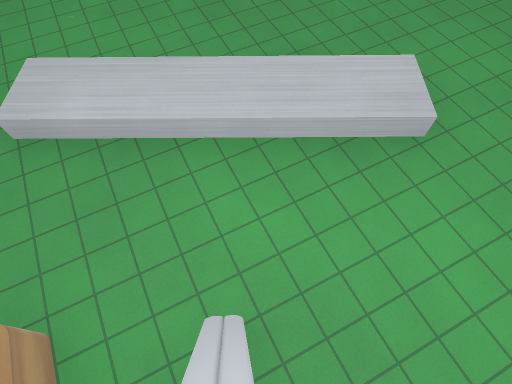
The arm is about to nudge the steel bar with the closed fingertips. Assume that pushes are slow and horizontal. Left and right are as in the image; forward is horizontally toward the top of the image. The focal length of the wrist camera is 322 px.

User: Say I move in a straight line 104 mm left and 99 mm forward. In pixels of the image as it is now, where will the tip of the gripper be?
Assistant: [9, 91]

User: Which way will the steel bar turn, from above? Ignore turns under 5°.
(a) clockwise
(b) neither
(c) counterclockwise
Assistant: a
